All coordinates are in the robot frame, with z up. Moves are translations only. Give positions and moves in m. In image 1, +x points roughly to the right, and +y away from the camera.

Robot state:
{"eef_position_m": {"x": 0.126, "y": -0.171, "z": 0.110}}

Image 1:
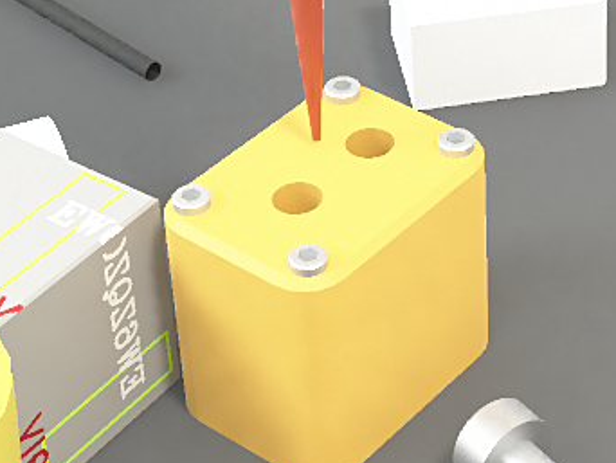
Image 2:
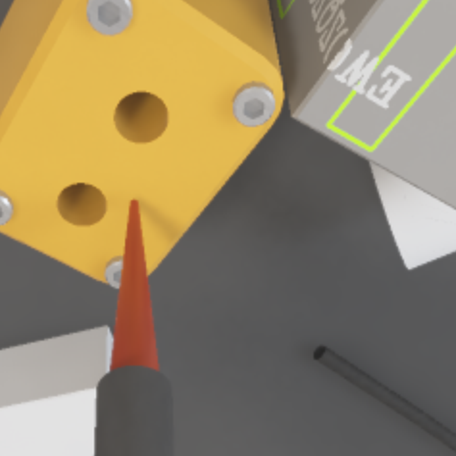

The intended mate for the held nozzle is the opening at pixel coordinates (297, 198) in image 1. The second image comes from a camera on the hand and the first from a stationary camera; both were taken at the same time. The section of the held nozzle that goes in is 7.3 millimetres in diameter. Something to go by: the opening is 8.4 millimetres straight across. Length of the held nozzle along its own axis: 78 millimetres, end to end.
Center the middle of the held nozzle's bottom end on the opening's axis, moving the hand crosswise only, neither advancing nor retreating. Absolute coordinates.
{"x": 0.123, "y": -0.185, "z": 0.110}
